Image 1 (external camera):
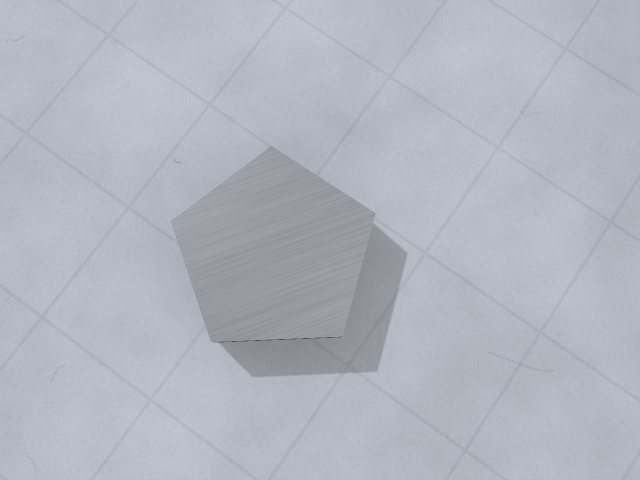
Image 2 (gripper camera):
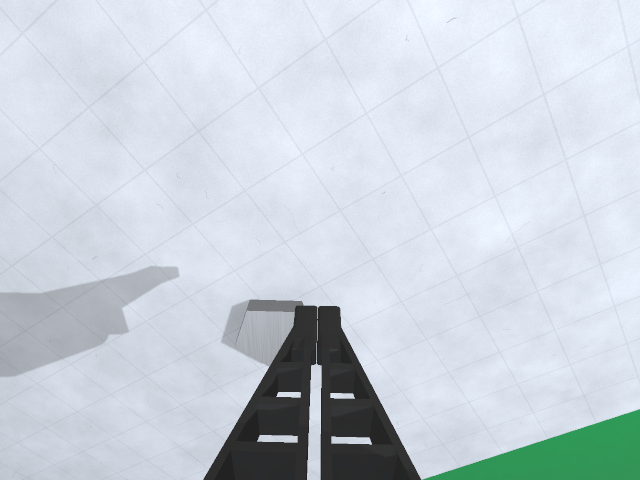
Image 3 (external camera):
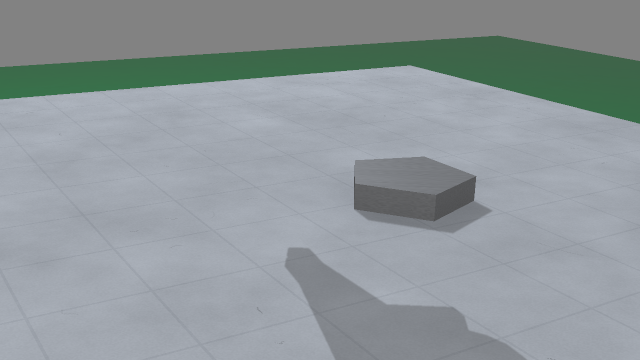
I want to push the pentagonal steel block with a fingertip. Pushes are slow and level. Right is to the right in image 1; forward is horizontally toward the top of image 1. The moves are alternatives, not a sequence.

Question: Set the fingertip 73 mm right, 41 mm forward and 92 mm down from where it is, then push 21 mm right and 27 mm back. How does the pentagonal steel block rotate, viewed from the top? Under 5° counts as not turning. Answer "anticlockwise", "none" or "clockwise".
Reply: none

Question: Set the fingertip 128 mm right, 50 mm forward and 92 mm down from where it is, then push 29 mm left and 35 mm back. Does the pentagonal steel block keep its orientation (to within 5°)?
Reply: No

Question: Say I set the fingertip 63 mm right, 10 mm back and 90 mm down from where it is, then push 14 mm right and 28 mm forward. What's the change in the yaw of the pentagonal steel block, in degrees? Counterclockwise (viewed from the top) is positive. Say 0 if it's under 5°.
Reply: -20

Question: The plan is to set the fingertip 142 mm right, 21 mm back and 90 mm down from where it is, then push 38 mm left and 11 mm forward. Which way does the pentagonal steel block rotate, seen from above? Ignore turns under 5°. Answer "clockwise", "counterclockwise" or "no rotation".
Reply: clockwise

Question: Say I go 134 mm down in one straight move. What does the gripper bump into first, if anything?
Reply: The table

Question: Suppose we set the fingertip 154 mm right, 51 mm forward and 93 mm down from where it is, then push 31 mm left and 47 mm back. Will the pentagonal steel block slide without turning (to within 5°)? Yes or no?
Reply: No

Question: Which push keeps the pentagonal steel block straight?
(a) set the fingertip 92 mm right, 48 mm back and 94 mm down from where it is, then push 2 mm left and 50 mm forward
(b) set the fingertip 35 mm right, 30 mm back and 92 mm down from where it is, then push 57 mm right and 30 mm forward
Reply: (b)

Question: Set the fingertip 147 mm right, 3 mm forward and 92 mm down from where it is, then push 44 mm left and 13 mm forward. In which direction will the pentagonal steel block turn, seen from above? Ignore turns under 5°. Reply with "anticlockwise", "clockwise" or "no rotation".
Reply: anticlockwise
